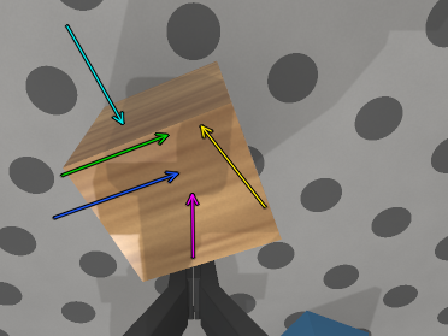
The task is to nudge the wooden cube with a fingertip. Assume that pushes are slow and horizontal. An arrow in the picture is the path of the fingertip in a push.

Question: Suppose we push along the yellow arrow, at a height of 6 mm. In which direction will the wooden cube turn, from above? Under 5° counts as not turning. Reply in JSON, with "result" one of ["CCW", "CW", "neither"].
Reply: {"result": "CCW"}
